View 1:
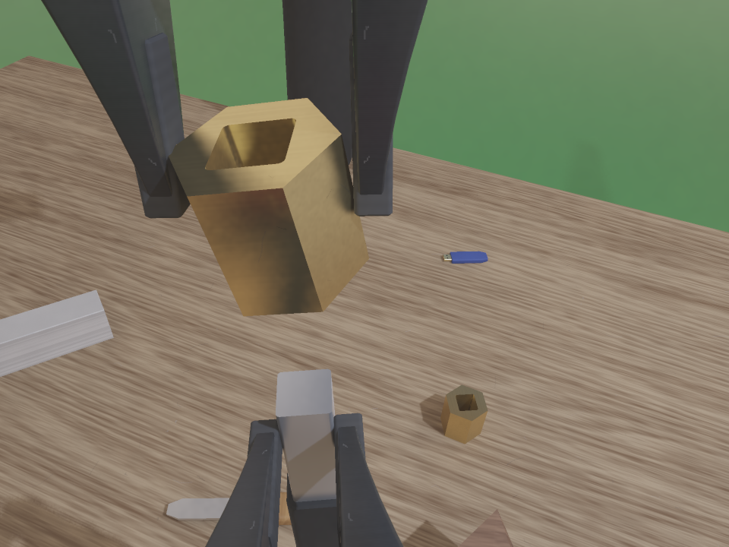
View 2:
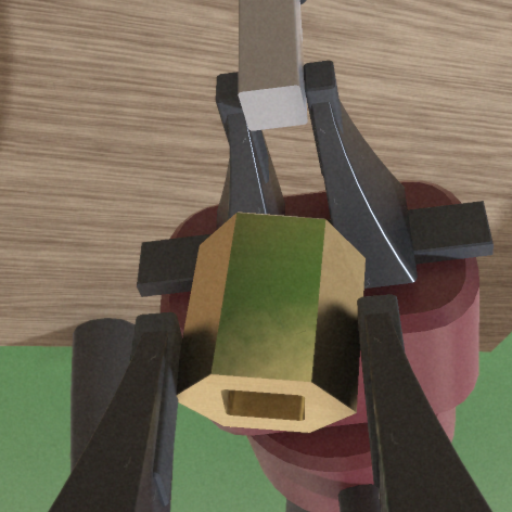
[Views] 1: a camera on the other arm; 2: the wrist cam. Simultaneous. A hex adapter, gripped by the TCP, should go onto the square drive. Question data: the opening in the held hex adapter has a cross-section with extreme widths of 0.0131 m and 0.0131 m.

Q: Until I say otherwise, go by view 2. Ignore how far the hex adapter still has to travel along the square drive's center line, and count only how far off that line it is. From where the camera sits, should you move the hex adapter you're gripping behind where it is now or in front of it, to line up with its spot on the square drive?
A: Behind
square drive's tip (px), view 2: [273, 108]
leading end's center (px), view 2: [282, 250]
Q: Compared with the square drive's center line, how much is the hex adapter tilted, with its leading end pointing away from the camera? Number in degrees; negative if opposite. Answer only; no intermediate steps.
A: -4
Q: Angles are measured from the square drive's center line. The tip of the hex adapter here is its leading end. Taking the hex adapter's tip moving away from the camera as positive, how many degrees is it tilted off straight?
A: -4°
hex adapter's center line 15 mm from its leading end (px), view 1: [273, 204]
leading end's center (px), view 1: [294, 265]
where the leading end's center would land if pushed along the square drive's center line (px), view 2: [277, 98]
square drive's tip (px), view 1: [304, 392]
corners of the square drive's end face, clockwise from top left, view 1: [277, 372], [330, 368], [332, 413], [275, 417]
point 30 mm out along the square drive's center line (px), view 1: [290, 298]
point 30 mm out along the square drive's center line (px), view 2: [277, 231]
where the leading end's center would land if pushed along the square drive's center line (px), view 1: [309, 381]
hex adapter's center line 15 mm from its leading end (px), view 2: [273, 329]
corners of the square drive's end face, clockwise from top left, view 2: [237, 92], [299, 84], [308, 123], [249, 131]
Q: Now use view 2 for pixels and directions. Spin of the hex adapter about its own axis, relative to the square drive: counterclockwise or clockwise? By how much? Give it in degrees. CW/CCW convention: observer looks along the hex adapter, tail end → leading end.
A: 8° clockwise
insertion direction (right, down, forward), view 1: [0.02, 0.74, 0.67]
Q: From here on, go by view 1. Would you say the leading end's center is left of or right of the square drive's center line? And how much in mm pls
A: 2 mm right
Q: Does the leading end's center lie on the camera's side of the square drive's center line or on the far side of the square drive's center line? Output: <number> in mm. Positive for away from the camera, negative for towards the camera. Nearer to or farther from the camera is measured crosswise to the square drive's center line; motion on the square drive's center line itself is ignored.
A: 3
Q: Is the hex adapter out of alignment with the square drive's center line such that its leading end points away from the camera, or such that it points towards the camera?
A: away
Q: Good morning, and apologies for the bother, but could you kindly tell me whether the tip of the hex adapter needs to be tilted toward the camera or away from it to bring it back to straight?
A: Toward
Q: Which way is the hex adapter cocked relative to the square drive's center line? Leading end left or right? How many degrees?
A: 9° right
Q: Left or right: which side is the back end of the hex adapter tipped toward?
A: Left
